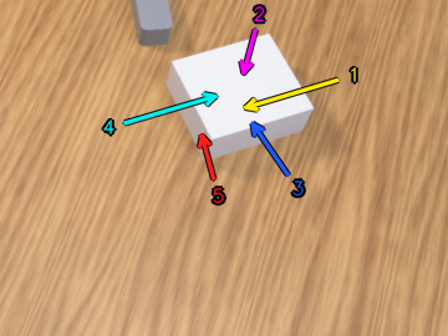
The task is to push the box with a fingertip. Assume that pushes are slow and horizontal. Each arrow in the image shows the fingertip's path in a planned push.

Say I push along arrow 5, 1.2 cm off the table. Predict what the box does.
It slides, and turns clockwise by about 10° (seen from above).
